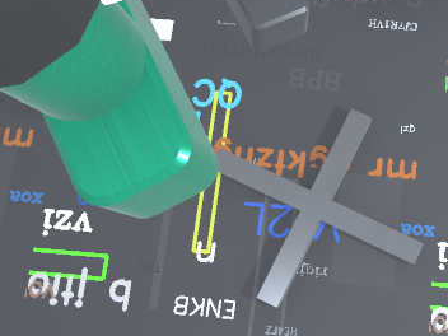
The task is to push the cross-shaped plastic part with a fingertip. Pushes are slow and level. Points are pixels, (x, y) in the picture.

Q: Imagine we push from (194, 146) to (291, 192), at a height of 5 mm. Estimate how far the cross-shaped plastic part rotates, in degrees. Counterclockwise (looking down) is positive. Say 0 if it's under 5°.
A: 0

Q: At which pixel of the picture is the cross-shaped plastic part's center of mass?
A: (316, 205)
